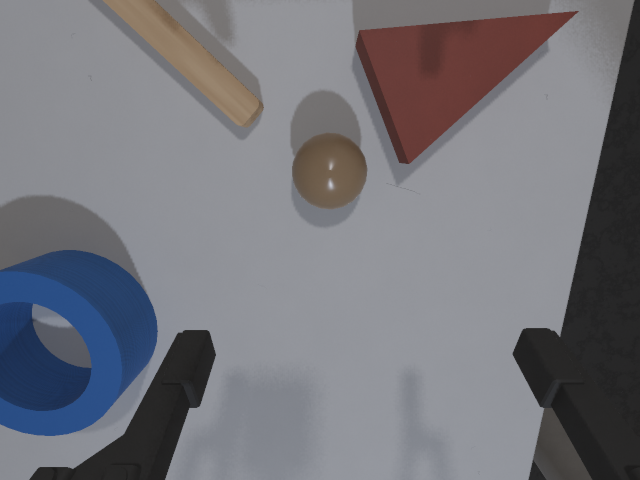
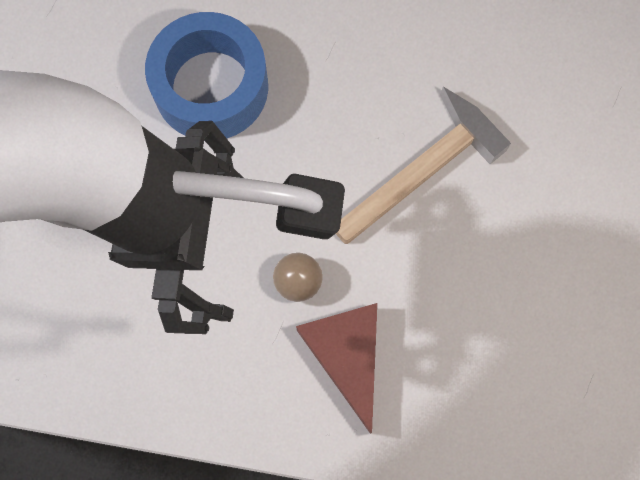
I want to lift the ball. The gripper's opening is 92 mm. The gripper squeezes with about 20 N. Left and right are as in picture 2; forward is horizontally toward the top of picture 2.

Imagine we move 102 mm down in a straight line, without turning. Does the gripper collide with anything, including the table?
No
